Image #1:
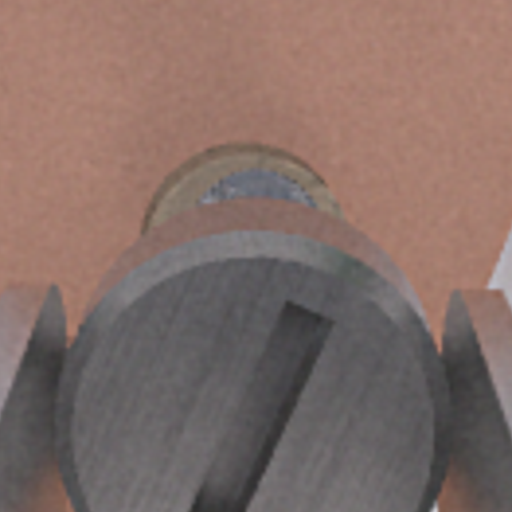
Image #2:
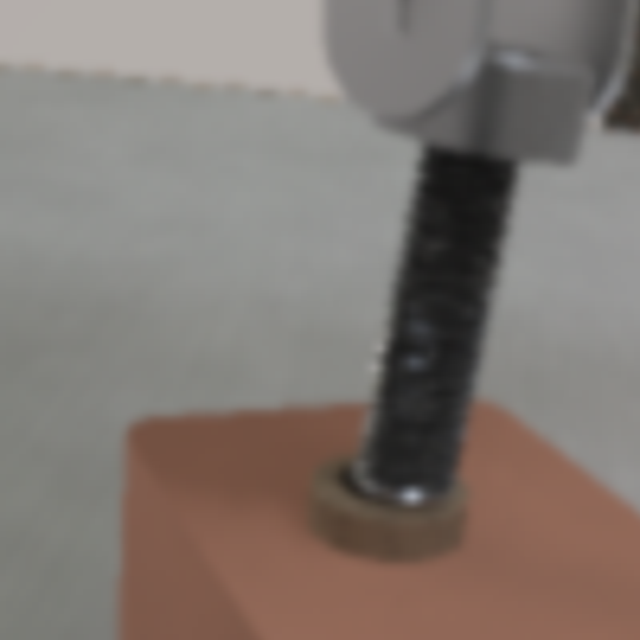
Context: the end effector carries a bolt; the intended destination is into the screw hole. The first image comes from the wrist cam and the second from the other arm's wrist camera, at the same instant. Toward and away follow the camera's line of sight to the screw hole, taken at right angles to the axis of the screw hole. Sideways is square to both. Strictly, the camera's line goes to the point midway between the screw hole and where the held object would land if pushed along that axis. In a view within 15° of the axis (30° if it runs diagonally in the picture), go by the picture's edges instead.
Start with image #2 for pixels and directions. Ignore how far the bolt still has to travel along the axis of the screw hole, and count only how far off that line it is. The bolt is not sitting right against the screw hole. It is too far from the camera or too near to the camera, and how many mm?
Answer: Too near to the camera, by 2.0 mm.

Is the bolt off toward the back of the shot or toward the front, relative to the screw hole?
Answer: Toward the front

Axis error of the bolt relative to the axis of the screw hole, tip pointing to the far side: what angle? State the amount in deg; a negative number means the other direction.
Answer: -4
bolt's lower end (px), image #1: [256, 233]
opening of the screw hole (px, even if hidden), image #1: [248, 258]
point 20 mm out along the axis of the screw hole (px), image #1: [276, 327]
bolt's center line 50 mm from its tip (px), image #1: [253, 434]
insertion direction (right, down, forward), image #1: [-0.12, -0.11, 0.99]
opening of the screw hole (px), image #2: [390, 482]
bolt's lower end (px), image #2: [402, 485]
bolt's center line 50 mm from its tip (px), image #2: [492, 45]
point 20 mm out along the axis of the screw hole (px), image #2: [409, 317]
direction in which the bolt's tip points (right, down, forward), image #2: [-0.18, 0.96, 0.21]
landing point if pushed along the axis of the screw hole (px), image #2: [401, 491]
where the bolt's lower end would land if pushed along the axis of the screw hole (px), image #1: [255, 231]

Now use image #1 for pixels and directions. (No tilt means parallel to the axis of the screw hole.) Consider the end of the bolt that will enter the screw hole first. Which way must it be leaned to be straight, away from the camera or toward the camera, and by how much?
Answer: Toward the camera, 3°

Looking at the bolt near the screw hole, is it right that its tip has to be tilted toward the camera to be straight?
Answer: Yes
